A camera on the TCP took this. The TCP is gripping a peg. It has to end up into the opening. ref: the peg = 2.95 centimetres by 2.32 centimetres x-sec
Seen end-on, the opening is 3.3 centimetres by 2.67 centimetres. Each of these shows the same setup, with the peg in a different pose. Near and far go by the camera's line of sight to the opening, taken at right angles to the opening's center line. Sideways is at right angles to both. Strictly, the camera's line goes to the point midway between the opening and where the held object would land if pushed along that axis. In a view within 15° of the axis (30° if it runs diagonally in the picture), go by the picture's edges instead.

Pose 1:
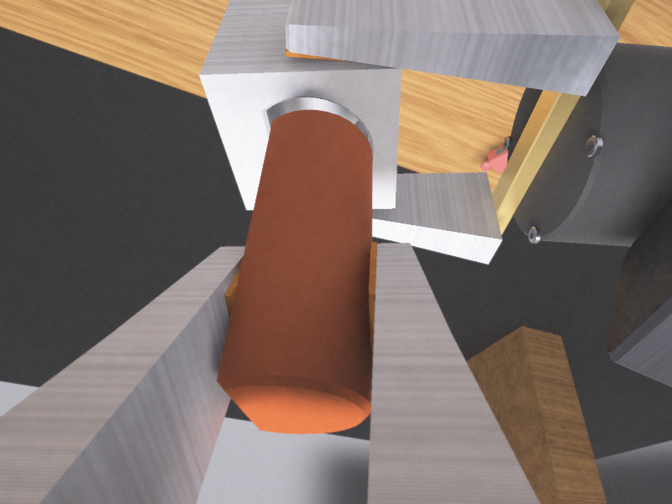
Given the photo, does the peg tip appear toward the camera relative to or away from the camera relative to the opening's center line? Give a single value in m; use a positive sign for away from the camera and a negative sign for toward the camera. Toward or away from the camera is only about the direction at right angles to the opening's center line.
-0.0061

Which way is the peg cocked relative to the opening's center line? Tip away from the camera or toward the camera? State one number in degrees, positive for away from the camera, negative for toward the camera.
0

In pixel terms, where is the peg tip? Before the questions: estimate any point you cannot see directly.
(315, 155)

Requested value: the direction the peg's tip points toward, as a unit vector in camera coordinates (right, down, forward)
[0.04, -0.81, 0.59]

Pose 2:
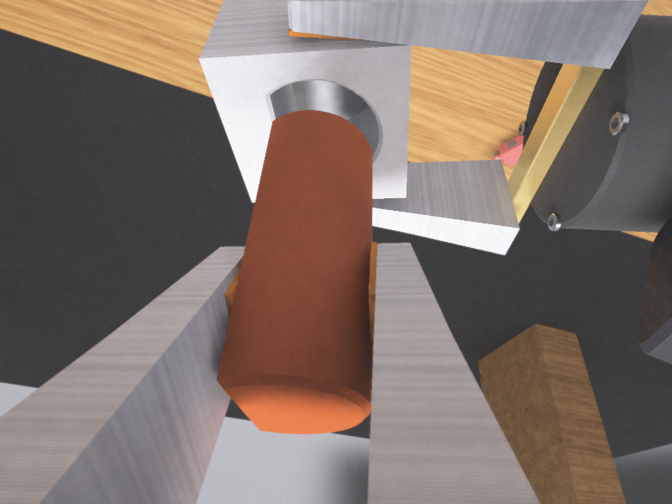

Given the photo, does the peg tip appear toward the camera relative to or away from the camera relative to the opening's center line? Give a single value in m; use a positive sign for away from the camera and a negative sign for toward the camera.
0.0000

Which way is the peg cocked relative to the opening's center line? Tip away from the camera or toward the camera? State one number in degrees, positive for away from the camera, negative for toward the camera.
0

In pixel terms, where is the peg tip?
(315, 155)

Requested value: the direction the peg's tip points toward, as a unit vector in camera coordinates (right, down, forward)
[0.04, -0.80, 0.59]

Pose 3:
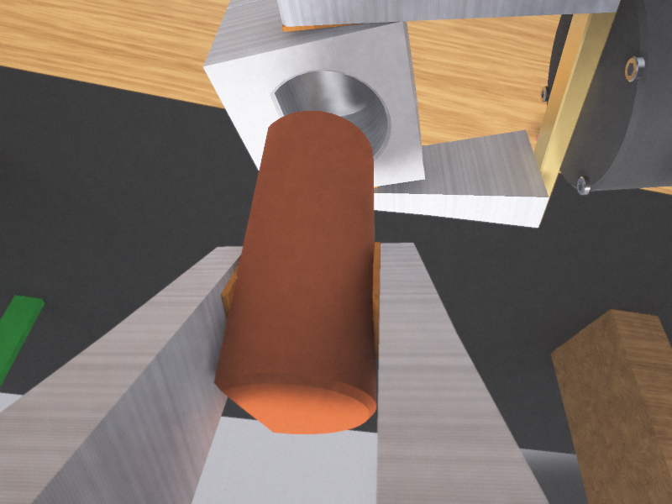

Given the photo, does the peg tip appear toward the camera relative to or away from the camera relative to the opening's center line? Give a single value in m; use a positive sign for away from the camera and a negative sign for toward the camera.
0.0008

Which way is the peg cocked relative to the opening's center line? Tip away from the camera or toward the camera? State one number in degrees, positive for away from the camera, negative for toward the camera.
0

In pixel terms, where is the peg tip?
(316, 156)

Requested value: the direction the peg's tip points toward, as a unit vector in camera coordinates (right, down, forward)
[0.03, -0.80, 0.60]

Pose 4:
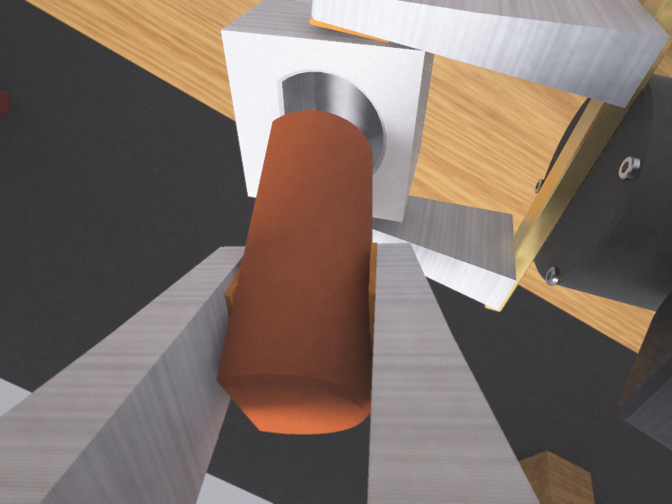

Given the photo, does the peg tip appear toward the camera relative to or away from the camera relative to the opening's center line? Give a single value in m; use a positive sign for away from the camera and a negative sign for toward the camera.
0.0019

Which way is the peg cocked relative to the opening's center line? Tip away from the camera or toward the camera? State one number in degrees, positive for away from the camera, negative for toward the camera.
-4

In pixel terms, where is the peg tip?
(315, 155)

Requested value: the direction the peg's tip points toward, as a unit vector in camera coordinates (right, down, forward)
[0.04, -0.80, 0.59]

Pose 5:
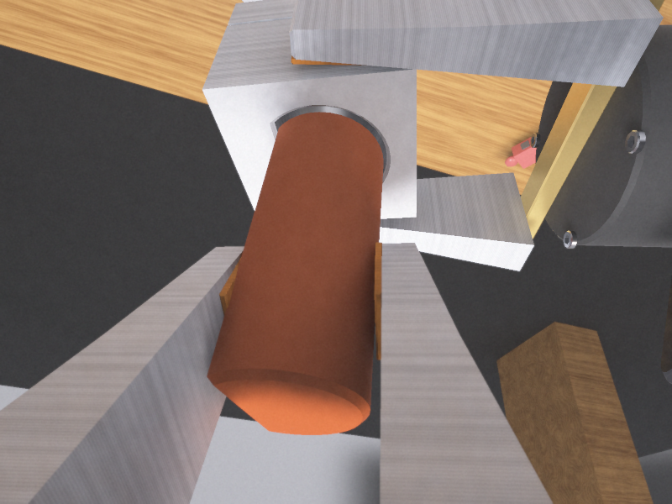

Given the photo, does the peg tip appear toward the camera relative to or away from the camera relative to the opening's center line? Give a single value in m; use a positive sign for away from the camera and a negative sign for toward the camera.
-0.0021

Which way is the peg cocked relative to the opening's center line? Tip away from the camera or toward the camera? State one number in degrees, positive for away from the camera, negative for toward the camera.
1

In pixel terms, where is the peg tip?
(326, 158)

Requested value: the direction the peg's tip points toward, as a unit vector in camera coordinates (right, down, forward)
[0.09, -0.79, 0.61]
